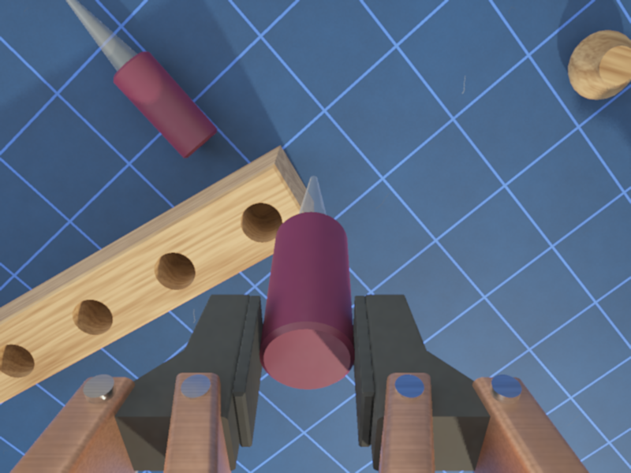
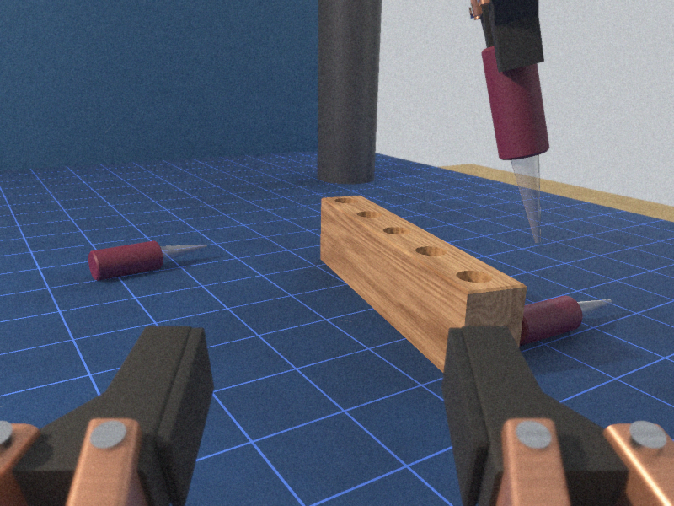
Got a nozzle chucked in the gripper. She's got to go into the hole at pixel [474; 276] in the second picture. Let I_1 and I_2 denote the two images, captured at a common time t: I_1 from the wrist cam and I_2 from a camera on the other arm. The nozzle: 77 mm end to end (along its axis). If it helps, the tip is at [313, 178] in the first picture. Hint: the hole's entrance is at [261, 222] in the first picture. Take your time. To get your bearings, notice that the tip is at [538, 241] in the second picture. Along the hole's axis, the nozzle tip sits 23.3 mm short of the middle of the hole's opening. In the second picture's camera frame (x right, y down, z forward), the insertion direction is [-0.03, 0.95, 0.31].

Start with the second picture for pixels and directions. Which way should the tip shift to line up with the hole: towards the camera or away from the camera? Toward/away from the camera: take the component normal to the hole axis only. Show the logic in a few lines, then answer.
The second picture: tip at [538, 241], hole at [474, 276]
The first picture: tip at [313, 178], hole at [261, 222]
Let g be the gap along the axis, d the offset away from the second picture's camera, and s the offset to the right in the second picture
s ≈ 24.3 mm
In the second picture it looks 16.3 mm out along the axis: 0.95 g + 0.33 d - 0.02 s = 16.3
In the first picture it looks 12.1 mm across the axis (right is positive): -0.99 d - 0.17 s = 12.1
Solving: g = 23.4 mm, d = -16.4 mm
So: away
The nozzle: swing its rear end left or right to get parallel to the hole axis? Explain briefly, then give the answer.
Tip at [538, 241]
50 mm back along its center line: [518, 116]
If it were straight, that would be at [554, 113]
The difference has a component of 36.2 px left
At about 2.77 px/mm, that's 36.2 / 2.77 = 13.1 mm
Its rear end leans asin(13.1 / 50) = 15° that way, so its tip points right
So: right
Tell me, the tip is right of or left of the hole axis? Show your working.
Tip at [538, 241], hole at [474, 276]
Gap along the axis ≈ 23.3 mm
Pushed straight in, it lands at [530, 296]
Its miss has a component of 58.6 px right
Scale that way ≈ 2.42 px/mm
Offset = 58.6 / 2.42 = 24.2 mm
So: right
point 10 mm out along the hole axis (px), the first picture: [259, 231]
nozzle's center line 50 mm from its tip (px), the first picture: [310, 275]
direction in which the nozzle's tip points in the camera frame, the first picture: [0.00, -0.56, 0.83]
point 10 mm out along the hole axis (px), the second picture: [476, 255]
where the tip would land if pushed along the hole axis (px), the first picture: [313, 165]
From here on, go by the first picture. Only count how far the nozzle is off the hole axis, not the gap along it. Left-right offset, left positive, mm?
-19.5 mm
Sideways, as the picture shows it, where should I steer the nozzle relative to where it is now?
Further left
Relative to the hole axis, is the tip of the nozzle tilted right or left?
right
